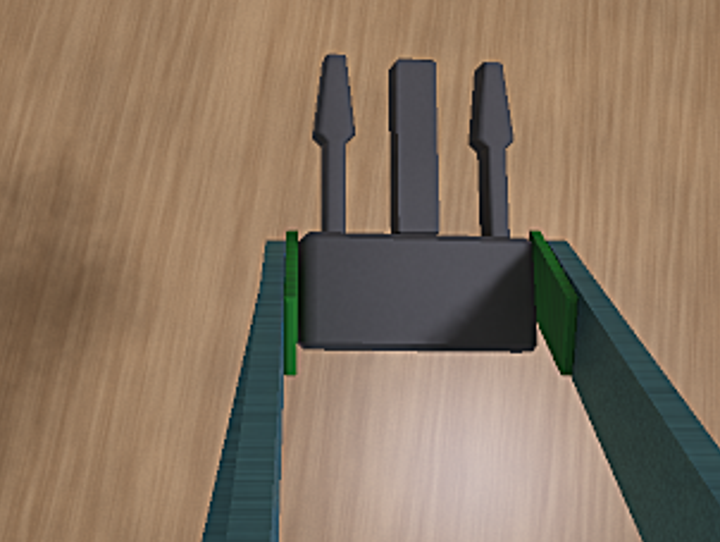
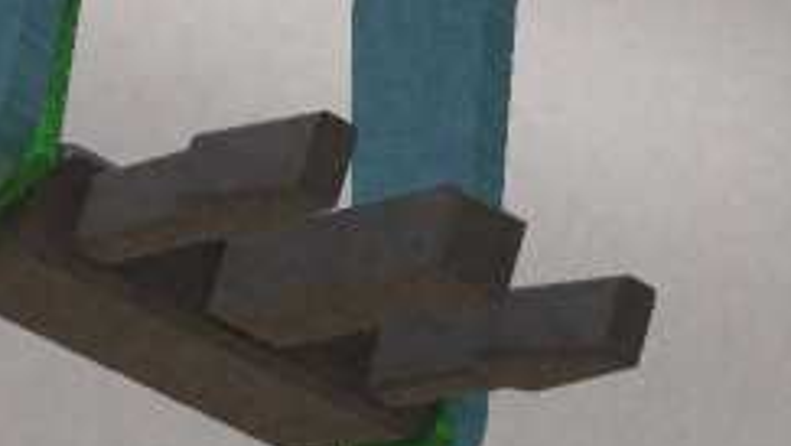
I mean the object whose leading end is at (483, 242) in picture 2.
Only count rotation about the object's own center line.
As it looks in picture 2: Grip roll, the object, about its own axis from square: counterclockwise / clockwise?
counterclockwise
